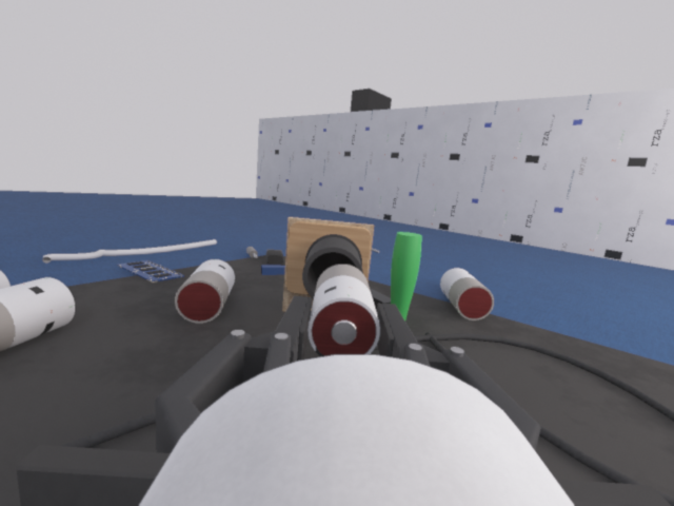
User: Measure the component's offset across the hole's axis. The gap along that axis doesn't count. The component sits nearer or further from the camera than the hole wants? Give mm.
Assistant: Further, 3.9 mm.
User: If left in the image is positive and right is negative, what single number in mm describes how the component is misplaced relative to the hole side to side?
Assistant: -6.3 mm
